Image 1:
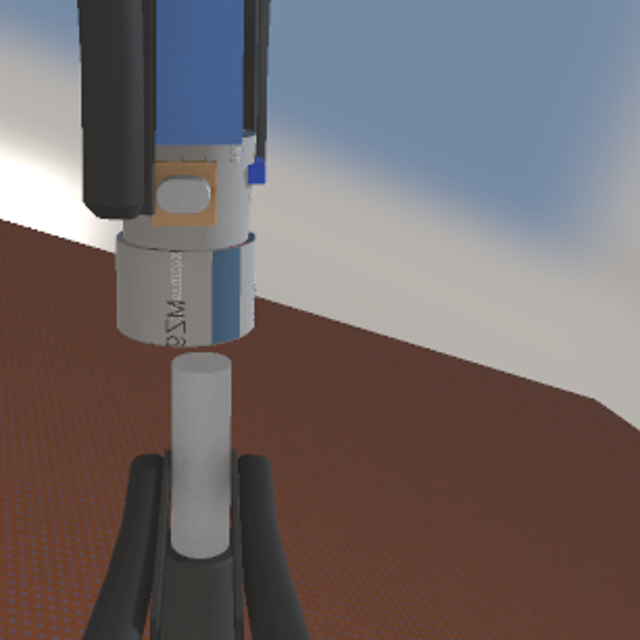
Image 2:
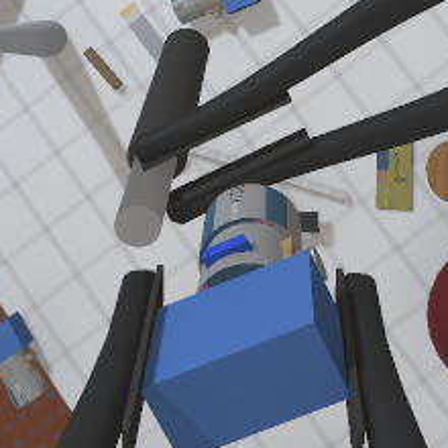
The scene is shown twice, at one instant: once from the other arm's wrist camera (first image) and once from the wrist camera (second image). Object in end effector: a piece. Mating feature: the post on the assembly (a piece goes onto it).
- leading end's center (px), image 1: (185, 324)
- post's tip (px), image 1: (201, 362)
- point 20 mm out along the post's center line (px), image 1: (202, 253)
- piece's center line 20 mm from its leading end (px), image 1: (186, 190)
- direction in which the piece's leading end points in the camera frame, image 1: [-0.01, 0.99, 0.12]
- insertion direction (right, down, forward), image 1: [-0.01, 0.99, 0.12]
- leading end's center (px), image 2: (252, 227)
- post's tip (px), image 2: (137, 226)
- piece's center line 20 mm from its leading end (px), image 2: (250, 284)
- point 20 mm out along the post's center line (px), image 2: (123, 278)
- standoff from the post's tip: 16 mm
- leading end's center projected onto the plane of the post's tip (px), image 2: (253, 188)
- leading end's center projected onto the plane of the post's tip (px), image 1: (185, 429)

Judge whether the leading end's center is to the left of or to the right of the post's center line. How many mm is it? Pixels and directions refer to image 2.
right, 25 mm

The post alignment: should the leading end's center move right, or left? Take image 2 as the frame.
left

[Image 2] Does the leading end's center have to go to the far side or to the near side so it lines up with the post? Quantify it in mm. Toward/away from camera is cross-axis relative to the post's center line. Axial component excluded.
far side, 14 mm

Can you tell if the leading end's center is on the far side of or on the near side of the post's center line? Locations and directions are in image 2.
near side

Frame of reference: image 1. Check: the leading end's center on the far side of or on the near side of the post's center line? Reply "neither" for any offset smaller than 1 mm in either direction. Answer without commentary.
near side

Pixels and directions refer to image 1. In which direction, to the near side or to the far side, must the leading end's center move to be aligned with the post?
far side
